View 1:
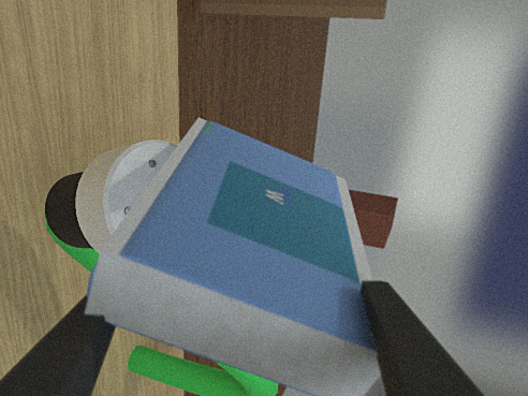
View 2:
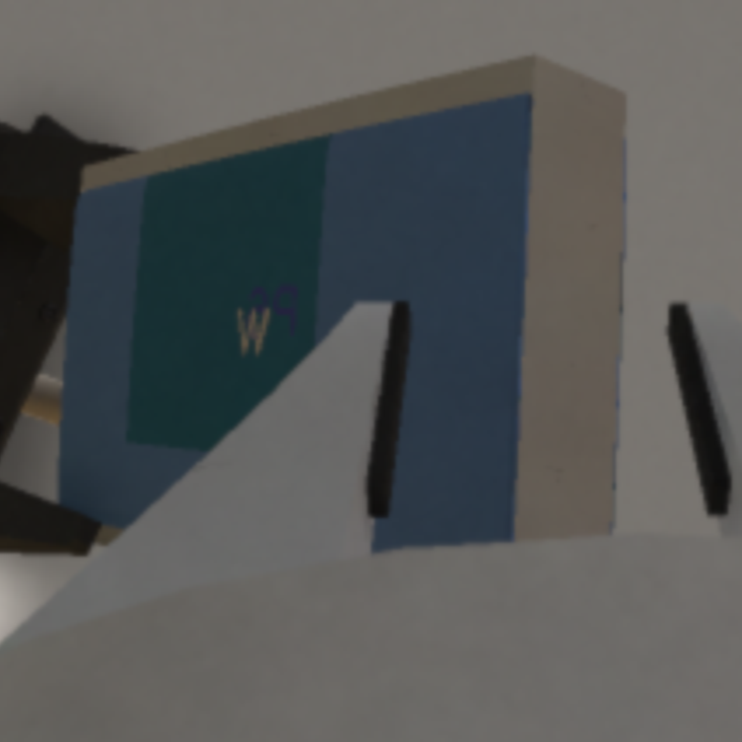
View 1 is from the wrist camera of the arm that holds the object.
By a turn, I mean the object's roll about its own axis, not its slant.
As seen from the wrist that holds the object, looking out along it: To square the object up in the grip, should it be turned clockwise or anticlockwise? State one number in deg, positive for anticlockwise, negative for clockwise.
+22
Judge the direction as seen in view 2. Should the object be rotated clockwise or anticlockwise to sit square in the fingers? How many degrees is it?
clockwise, 22 degrees
